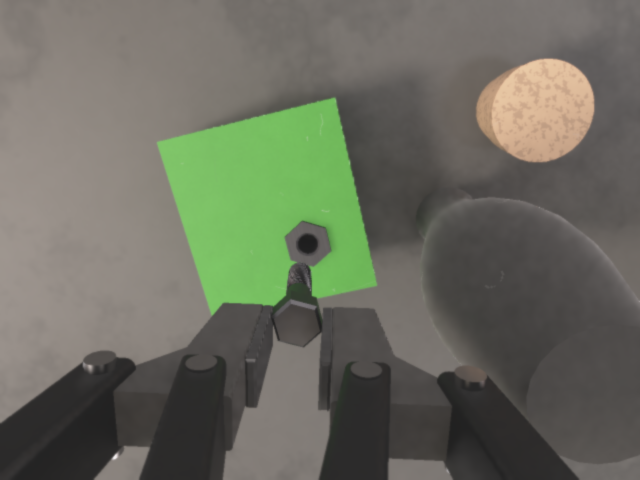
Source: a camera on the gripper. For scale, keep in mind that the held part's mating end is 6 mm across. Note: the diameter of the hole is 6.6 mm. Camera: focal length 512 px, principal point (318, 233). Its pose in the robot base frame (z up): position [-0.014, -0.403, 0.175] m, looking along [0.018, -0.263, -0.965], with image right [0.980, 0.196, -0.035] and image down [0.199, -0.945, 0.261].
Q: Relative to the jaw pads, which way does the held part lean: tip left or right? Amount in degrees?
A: 2.9° left
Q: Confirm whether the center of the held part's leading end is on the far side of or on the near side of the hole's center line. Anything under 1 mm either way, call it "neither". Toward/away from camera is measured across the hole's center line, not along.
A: Near side
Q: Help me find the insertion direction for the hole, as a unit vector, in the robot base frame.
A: [0.00, 0.00, -1.00]
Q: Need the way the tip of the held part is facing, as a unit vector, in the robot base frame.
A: [-0.05, 0.00, -1.00]
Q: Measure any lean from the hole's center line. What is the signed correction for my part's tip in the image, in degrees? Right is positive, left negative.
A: 3.0°
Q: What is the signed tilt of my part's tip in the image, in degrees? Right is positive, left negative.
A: -3.0°
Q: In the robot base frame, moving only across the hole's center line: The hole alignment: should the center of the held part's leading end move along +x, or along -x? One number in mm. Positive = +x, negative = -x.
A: 0.6
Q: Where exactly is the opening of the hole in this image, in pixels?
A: (307, 244)
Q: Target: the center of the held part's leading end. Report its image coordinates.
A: (300, 272)
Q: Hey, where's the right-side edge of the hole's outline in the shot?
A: (317, 246)
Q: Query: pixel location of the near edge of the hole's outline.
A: (309, 234)
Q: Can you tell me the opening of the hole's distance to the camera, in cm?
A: 16.5 cm
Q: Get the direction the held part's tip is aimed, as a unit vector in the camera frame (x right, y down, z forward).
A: [-0.02, -0.27, 0.96]
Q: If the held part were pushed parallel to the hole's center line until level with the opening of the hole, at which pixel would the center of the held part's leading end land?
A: (307, 235)
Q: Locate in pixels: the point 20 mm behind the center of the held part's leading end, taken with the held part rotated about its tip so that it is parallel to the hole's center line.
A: (293, 303)
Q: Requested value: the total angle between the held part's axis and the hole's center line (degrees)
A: 3.0
